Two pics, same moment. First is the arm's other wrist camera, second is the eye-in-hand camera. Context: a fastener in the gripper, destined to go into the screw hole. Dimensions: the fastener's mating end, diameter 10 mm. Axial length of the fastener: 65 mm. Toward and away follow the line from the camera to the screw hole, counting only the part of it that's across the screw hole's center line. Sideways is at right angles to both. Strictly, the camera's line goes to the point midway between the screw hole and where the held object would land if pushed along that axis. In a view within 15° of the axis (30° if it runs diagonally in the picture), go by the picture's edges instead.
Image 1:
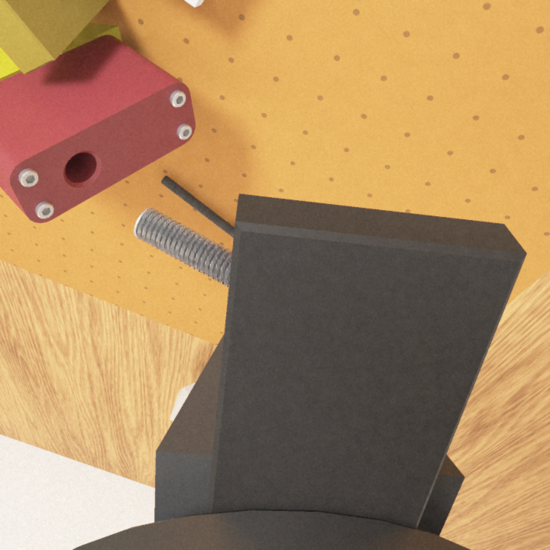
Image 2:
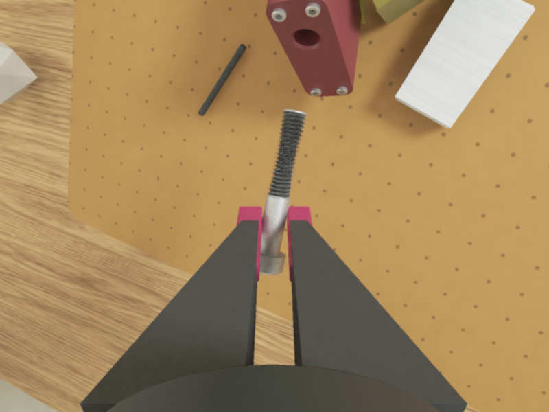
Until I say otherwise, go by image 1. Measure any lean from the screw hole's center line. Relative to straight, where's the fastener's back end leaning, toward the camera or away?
It's leaning away from the camera.
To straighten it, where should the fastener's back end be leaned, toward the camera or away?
It should be leaned toward the camera.
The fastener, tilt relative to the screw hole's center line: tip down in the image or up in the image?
down
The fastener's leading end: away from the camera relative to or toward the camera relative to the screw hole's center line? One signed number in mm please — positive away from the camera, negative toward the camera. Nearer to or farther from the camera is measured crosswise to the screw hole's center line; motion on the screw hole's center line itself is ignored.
0.7
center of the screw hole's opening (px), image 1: [83, 169]
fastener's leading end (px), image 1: [143, 222]
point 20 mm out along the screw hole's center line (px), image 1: [117, 201]
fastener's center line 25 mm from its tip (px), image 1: [216, 261]
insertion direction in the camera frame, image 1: [-0.67, -0.56, 0.48]
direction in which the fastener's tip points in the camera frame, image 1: [-0.87, -0.46, 0.19]
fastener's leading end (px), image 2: [295, 111]
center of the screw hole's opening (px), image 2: [306, 39]
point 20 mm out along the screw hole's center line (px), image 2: [299, 82]
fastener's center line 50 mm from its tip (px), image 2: [271, 233]
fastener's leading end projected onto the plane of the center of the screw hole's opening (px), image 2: [306, 41]
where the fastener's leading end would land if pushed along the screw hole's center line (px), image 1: [85, 169]
